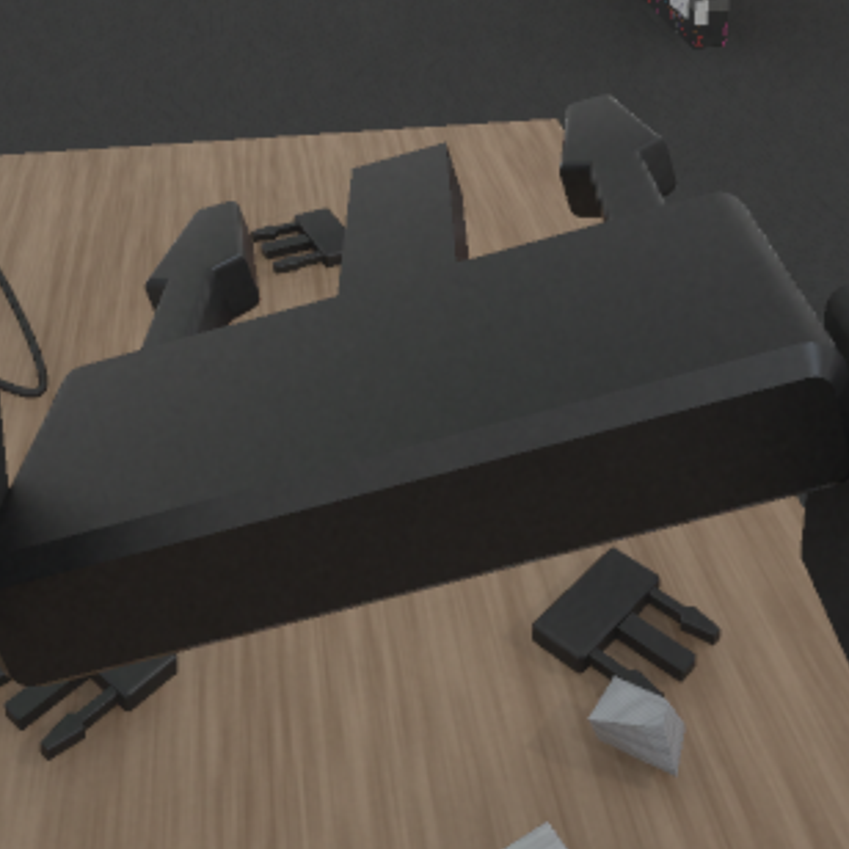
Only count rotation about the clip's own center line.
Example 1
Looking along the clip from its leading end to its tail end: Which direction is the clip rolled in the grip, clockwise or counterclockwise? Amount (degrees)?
clockwise, 17 degrees
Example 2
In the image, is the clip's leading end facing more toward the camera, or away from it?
away
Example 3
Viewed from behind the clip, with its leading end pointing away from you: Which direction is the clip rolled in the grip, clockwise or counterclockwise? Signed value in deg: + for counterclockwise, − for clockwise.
17
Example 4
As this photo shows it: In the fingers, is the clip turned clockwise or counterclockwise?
counterclockwise
